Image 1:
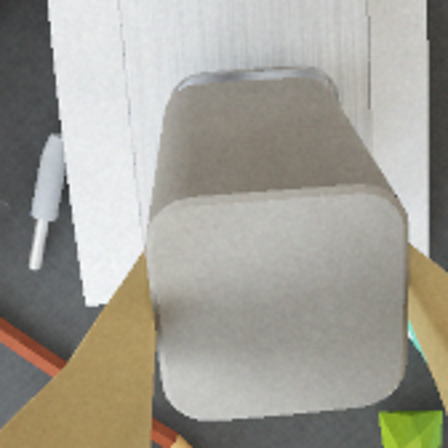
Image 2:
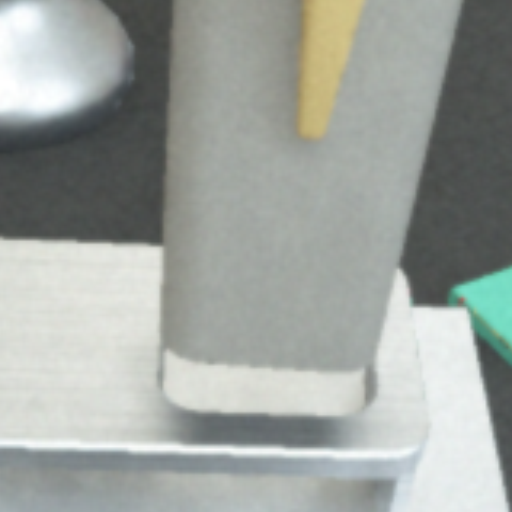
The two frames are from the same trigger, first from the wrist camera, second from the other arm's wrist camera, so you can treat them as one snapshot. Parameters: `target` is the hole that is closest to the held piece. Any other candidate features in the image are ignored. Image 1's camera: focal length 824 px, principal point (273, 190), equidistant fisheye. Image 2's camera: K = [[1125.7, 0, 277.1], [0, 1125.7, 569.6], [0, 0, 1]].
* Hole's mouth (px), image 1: (257, 152)
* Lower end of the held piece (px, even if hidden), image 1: (252, 161)
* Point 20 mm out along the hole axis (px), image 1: (262, 175)
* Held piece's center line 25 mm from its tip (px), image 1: (260, 200)
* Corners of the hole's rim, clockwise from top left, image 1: (169, 78), (333, 67), (339, 221), (183, 233)
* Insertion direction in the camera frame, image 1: [-0.08, -0.31, 0.95]
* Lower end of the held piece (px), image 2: (267, 301)
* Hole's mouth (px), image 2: (267, 339)
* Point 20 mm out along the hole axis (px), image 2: (274, 252)
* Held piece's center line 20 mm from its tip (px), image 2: (280, 207)
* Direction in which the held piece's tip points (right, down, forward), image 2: [-0.12, 0.62, 0.77]
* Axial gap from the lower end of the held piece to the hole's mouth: 10.3 mm
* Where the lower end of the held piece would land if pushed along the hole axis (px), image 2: (264, 344)
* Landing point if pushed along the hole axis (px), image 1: (250, 150)

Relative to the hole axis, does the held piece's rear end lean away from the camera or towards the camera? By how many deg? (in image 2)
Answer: 0°

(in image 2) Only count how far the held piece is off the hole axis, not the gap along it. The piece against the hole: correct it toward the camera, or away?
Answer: away

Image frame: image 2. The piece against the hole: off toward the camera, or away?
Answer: toward the camera

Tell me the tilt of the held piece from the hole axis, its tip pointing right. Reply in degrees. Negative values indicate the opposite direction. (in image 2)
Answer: -3
